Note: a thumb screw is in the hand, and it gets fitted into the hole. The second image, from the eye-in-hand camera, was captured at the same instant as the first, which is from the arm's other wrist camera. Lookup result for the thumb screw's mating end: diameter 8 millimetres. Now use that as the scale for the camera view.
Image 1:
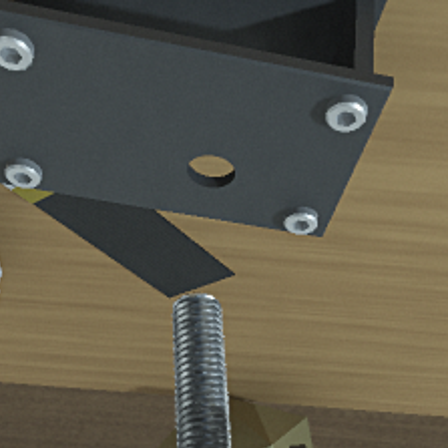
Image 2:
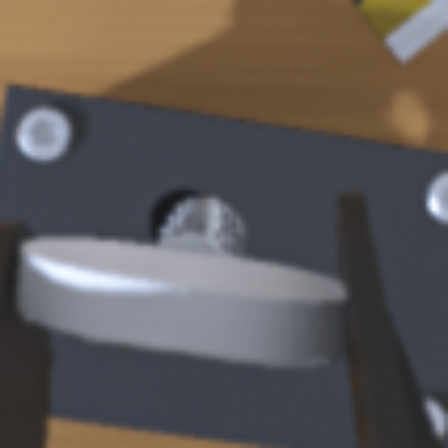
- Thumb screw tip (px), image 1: [196, 307]
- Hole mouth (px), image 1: [211, 172]
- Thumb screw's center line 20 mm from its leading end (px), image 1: [202, 415]
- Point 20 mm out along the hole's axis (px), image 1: [201, 273]
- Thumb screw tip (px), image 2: [205, 235]
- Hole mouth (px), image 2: [183, 223]
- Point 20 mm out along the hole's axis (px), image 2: [198, 218]
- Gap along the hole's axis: 27.4 mm
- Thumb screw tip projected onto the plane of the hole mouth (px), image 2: [184, 239]
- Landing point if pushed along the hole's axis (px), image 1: [210, 164]
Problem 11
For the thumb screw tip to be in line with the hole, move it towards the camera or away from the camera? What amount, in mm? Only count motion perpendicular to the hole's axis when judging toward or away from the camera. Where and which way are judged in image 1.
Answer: Away, 1.9 mm
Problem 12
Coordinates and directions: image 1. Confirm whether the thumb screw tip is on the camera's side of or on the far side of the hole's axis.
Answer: Camera's side
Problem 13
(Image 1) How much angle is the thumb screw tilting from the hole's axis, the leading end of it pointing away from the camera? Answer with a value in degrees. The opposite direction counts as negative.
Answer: +9
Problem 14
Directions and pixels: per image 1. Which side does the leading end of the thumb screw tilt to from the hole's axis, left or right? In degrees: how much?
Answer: Left, 7 deg
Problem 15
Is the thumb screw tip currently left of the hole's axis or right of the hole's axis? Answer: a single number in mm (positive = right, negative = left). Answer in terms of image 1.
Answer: -0.2
